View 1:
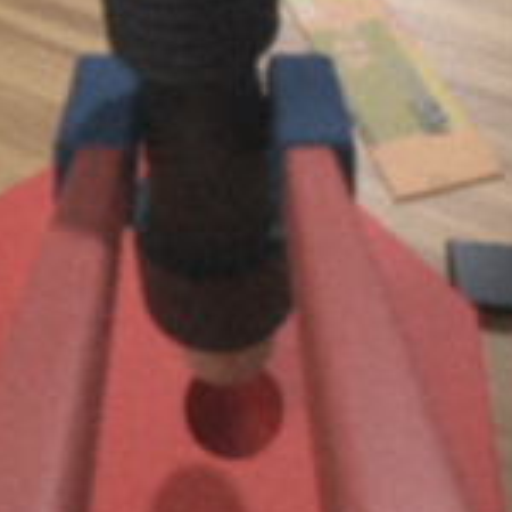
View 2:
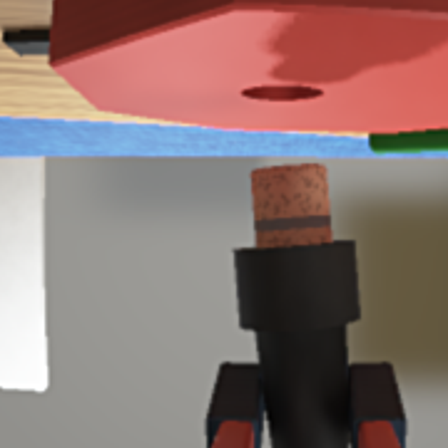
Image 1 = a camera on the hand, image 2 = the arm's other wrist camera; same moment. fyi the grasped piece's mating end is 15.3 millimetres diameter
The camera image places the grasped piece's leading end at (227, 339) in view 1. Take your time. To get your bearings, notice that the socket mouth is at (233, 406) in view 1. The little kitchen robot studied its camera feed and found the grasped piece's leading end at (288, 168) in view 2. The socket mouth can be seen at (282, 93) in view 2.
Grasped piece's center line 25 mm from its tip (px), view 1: (215, 233)
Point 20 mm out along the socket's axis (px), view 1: (235, 329)
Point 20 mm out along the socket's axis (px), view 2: (282, 192)
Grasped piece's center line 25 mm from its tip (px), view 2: (297, 292)
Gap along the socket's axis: 14.9 mm
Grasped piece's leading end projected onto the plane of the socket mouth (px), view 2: (288, 95)
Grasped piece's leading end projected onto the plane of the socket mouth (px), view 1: (226, 396)
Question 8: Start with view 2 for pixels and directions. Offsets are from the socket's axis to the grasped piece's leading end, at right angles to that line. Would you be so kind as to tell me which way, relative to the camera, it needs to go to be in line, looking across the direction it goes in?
Toward the camera
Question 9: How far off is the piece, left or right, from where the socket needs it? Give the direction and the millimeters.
1.2 mm right
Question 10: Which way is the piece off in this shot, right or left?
It's off to the right.
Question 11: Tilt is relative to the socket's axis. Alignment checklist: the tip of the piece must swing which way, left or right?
right
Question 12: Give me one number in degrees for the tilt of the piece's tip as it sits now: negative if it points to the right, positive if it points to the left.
+4.4°
